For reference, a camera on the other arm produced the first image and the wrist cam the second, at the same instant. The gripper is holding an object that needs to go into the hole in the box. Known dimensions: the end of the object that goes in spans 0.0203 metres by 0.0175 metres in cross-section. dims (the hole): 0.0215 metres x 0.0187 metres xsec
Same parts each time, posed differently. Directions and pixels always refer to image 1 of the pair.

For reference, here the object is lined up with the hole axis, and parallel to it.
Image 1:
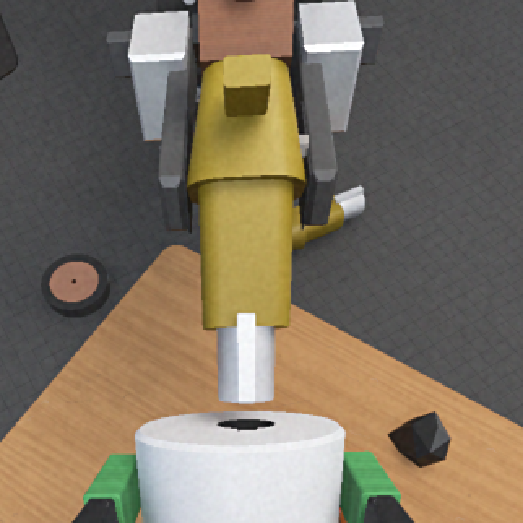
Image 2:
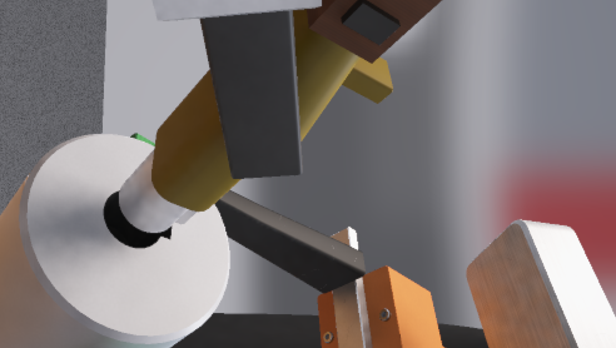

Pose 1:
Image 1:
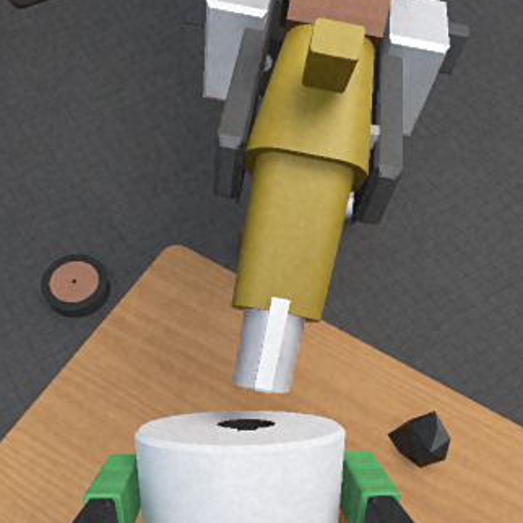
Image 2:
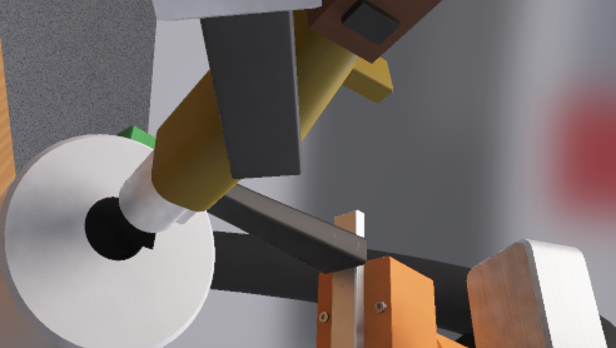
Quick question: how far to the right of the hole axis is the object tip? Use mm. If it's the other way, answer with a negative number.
4.3
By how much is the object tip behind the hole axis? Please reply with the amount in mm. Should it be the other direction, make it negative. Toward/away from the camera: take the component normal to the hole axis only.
-3.0
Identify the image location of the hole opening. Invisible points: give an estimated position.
(246, 423)
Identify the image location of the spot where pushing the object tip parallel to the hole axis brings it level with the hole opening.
(260, 425)
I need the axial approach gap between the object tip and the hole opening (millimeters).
11.4 mm

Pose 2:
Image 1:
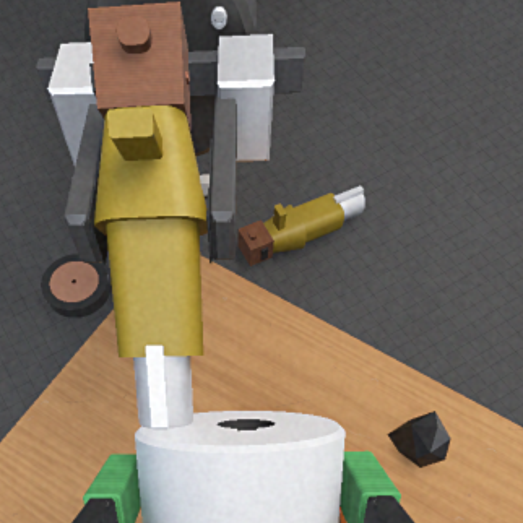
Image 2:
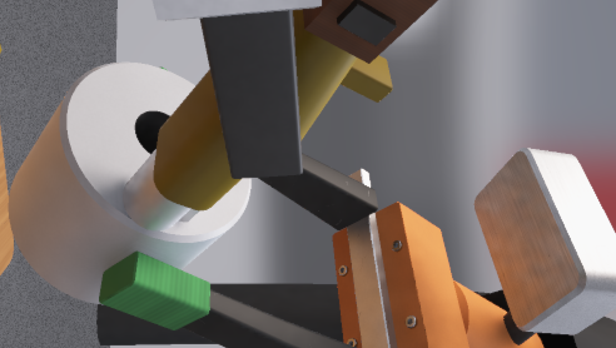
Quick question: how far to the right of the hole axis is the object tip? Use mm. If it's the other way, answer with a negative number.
-25.5
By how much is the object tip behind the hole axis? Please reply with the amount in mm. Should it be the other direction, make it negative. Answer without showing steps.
3.3
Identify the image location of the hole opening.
(246, 423)
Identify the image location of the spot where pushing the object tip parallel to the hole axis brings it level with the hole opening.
(166, 424)
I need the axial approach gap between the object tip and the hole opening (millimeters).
0.2 mm

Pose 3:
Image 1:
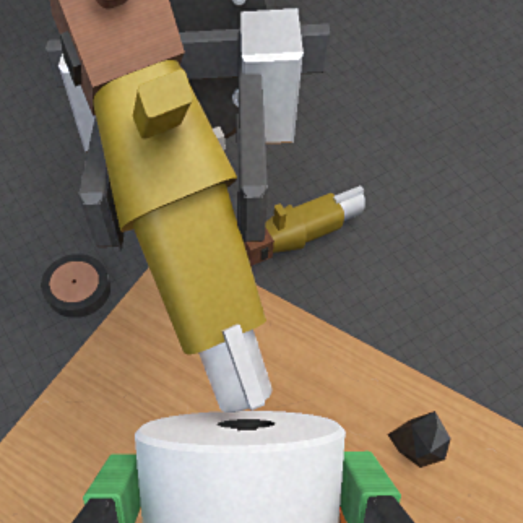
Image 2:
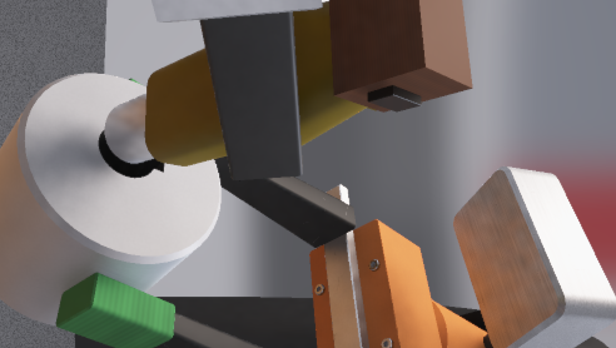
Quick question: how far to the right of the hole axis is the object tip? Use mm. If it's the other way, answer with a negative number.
0.1
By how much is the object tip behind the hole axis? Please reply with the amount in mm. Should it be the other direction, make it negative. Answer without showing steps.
2.8
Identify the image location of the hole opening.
(246, 423)
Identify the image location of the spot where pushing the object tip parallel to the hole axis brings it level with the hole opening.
(246, 422)
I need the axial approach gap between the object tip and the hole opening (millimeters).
6.9 mm
